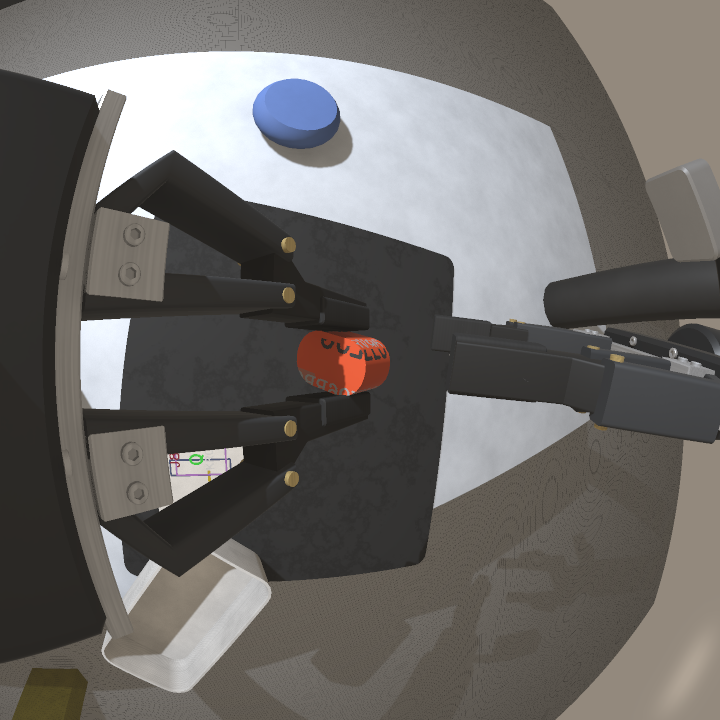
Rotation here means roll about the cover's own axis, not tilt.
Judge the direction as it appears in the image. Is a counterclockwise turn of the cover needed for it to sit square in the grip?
Yes
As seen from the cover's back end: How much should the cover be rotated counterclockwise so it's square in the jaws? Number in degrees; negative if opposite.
16.5
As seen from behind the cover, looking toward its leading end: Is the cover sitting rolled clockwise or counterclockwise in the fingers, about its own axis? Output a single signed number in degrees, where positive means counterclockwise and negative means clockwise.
-16.5
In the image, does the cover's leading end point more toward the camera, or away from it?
Away
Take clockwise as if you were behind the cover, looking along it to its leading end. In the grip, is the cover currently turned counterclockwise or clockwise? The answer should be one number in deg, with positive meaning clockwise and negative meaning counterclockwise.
16.5
